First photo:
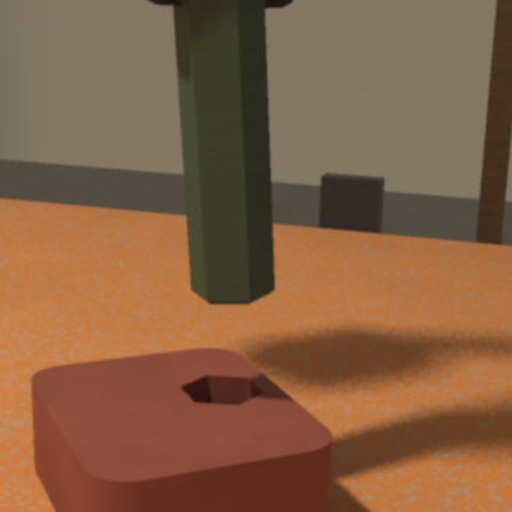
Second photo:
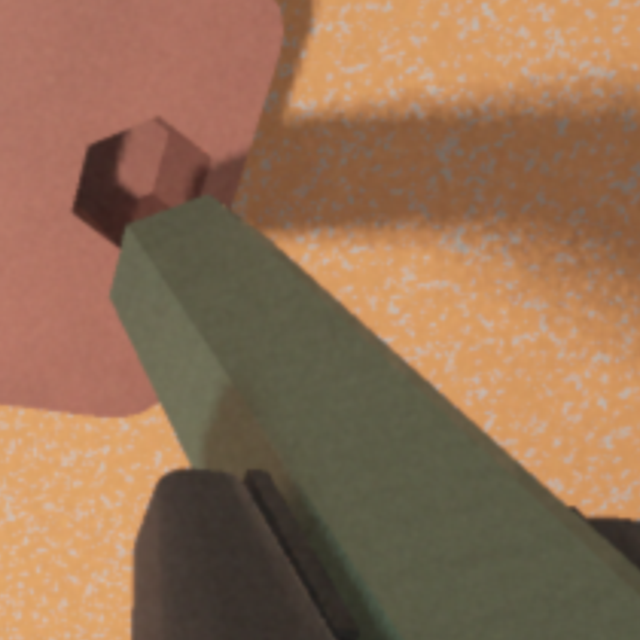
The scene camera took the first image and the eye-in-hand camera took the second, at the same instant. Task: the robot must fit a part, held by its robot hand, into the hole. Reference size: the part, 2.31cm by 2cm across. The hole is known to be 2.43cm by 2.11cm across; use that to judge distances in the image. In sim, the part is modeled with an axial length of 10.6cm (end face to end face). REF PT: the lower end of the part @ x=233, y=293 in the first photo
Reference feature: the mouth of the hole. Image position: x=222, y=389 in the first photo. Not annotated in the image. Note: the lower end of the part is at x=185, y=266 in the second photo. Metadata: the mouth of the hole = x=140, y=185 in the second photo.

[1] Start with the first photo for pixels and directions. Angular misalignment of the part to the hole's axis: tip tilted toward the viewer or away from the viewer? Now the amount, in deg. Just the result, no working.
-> Away, 2 degrees
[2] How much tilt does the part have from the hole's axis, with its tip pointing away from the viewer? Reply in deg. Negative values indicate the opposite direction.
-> 2
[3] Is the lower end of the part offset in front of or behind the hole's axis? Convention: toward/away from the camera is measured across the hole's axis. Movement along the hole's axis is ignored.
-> In front
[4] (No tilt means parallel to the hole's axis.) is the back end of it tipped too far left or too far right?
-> left
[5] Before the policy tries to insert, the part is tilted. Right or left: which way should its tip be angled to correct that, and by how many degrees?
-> Left, 4 degrees
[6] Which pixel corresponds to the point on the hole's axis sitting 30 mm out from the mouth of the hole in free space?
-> x=223, y=288
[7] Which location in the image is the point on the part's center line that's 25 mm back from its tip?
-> x=228, y=204
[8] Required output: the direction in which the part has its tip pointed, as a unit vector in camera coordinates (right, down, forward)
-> [0.03, 0.95, 0.32]
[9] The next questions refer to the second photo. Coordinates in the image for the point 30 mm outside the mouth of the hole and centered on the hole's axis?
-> x=192, y=229
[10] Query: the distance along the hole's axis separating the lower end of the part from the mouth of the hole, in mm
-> 30 mm
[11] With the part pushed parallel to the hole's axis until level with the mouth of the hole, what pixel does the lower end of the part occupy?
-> x=134, y=217
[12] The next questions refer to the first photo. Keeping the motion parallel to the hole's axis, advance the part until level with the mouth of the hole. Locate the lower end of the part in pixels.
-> x=231, y=396
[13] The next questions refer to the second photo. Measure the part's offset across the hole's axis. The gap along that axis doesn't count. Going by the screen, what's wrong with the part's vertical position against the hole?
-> It's low
